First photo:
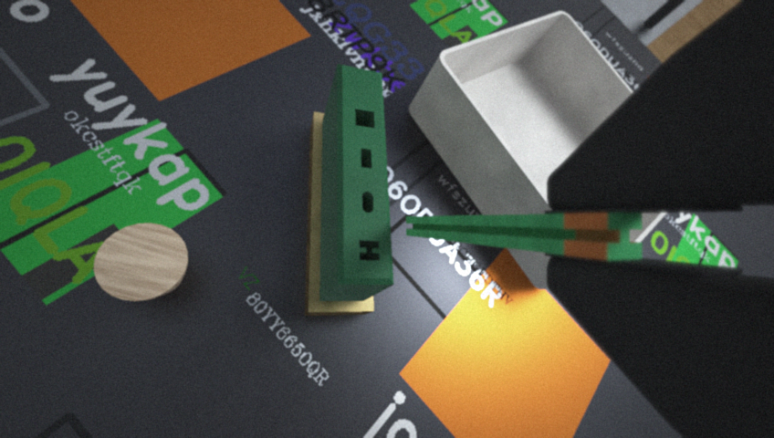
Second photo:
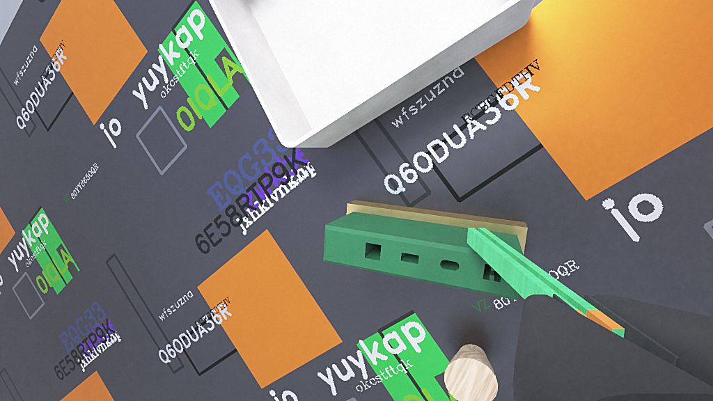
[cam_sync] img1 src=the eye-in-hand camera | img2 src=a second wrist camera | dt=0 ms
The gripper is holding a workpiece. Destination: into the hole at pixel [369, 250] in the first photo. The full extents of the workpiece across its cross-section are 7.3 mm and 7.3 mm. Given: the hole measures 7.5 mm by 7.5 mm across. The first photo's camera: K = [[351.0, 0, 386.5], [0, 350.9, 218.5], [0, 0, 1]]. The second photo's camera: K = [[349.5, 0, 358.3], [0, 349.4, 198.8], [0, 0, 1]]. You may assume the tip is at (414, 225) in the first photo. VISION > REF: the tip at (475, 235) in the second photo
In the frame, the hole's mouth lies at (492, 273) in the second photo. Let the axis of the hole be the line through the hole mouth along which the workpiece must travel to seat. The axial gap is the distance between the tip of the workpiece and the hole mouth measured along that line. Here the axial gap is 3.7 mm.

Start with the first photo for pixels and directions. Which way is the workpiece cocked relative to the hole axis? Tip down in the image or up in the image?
Up
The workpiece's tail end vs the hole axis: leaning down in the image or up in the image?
Down
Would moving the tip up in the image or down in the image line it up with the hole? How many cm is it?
1.03 cm down
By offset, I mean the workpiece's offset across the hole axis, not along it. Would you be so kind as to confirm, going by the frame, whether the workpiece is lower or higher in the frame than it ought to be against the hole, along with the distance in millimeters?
Higher, 10.3 mm
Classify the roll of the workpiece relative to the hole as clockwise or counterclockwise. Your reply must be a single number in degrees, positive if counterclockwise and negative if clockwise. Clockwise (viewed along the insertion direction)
+4
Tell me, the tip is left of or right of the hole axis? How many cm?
1.69 cm right
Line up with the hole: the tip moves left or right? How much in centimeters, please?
1.69 cm left
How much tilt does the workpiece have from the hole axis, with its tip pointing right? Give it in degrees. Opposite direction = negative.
-1
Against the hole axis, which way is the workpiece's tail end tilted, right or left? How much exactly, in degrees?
1° right
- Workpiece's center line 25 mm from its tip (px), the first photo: (445, 227)
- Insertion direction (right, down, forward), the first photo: [-0.32, 0.35, 0.88]
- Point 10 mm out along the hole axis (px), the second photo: (492, 280)
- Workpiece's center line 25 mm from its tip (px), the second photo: (497, 253)
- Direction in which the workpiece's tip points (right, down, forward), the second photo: [0.00, -0.18, 0.98]
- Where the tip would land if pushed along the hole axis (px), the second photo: (475, 233)
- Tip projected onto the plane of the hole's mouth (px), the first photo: (411, 229)
